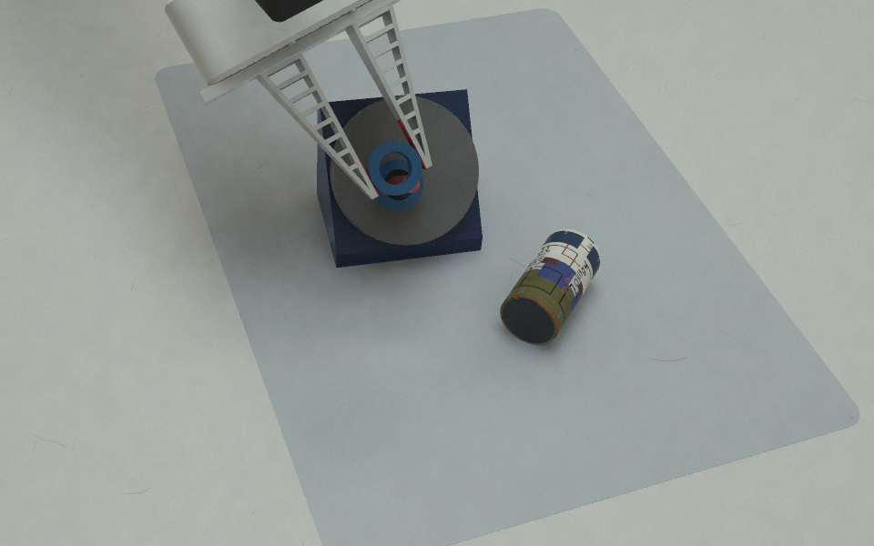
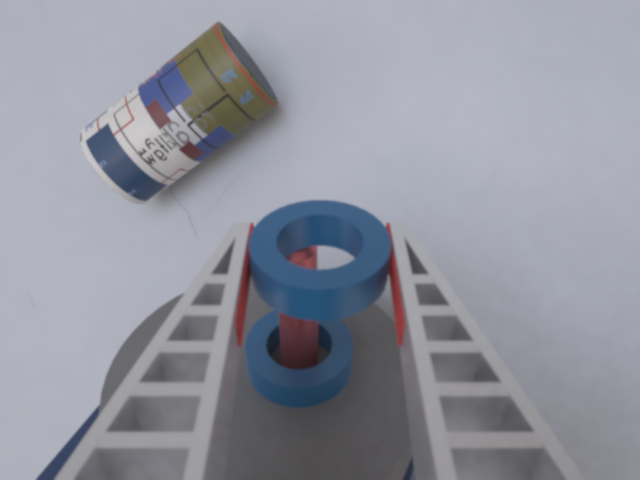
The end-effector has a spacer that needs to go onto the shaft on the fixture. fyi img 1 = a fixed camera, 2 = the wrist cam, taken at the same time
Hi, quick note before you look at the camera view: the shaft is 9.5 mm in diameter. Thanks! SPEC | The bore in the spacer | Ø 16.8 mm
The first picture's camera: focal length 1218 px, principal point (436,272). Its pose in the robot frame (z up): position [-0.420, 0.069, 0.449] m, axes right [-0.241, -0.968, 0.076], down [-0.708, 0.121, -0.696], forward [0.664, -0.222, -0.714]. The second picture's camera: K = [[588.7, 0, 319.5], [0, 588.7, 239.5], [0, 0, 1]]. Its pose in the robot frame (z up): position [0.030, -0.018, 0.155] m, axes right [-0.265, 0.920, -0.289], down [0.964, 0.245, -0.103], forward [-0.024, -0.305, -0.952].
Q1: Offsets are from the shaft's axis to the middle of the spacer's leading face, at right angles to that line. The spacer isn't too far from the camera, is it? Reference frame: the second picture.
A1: No, it isn't.

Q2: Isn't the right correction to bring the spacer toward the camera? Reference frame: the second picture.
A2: No
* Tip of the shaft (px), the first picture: (411,183)
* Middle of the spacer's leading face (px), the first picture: (392,168)
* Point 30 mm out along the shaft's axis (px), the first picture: (424,182)
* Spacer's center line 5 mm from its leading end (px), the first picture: (394,168)
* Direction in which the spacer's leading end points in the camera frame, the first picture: [-0.23, -0.05, 0.97]
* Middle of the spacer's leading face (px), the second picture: (319,272)
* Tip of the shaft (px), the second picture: (295,242)
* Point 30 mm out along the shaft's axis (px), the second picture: (291,117)
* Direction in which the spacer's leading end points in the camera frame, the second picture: [0.00, 0.78, 0.63]
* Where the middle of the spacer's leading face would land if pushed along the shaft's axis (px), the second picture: (319,278)
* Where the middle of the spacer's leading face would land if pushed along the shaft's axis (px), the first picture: (391,168)

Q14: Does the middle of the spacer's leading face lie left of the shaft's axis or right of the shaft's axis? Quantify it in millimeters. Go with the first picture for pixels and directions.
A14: 10.2 mm left

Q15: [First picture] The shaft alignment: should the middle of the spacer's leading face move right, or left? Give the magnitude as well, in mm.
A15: 10.2 mm right
